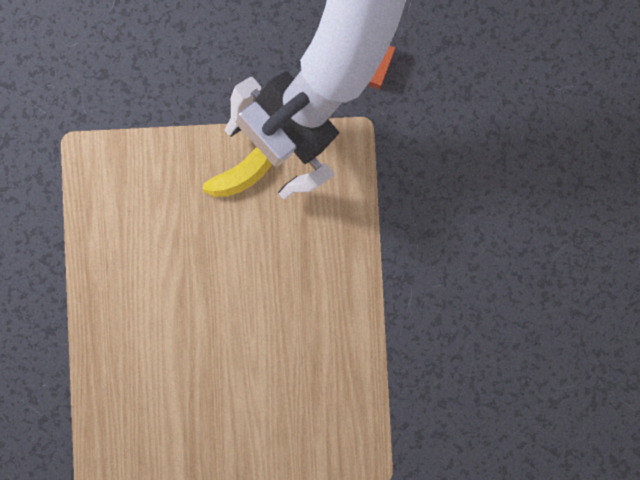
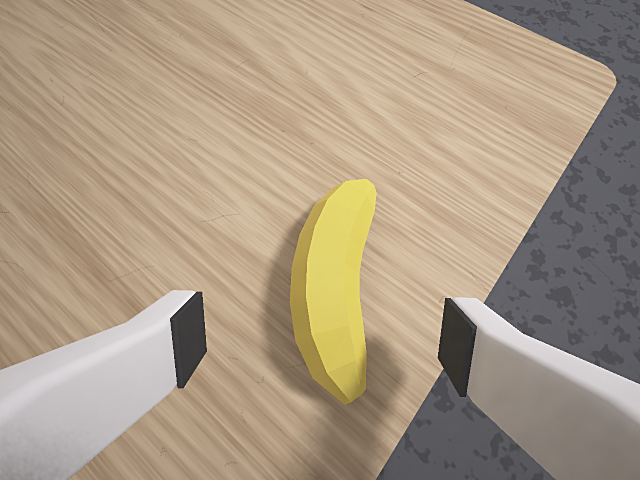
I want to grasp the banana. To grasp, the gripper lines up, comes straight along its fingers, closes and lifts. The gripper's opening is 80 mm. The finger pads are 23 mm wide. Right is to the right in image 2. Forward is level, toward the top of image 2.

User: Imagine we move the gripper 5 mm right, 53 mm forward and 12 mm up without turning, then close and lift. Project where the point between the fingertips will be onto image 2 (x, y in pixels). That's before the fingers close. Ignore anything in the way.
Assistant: (334, 171)

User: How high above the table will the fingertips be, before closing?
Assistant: 41 mm

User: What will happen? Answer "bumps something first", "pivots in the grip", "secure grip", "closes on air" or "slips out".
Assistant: closes on air
